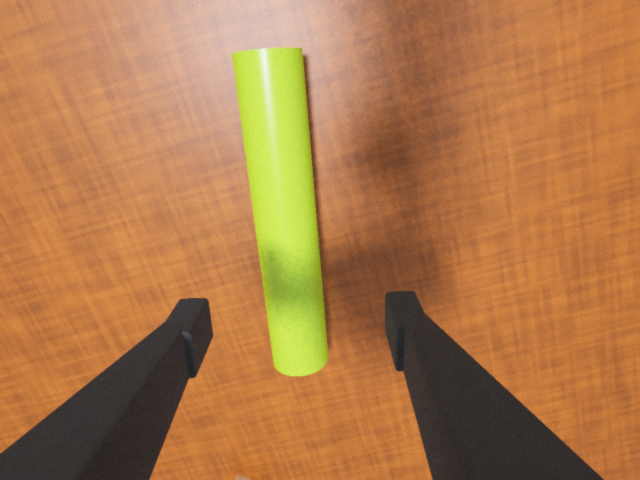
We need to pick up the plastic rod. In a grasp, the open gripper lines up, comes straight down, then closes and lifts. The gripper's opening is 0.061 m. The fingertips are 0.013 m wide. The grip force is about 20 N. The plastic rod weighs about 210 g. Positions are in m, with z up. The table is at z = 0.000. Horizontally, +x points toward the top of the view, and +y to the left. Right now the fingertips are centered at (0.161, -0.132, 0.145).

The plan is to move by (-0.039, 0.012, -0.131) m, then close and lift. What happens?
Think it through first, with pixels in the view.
Open fingertips: (244, 269) and (335, 266)
Their height above the table: 0.014 m
Way in: clear.
The fingers overlap it by 0.025 m from their tips.
Width at the pads: 0.038 m
Once gripped, the pads press on it head-on.
Weight: about 210 g
Center of mass: (286, 224), 0.033 m horizontally from the middle of where it's gripped
The pads can hold that.
Answer: It's held firmly, and lifts cleanly.

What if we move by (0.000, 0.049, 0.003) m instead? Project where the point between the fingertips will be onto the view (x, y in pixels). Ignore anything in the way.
(156, 318)

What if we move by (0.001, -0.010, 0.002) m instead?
(326, 313)

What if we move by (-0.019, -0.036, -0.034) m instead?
(383, 313)

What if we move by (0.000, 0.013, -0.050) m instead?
(273, 261)
